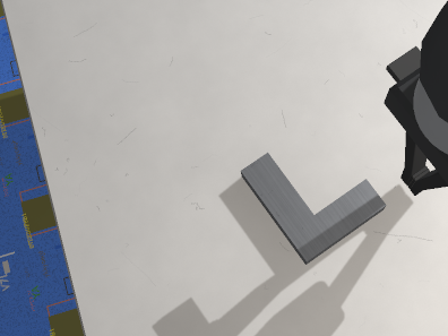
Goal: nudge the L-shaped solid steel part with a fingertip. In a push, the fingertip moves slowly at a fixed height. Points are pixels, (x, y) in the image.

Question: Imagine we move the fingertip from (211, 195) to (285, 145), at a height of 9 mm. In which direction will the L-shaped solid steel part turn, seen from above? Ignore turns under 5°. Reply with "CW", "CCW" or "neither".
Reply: CW
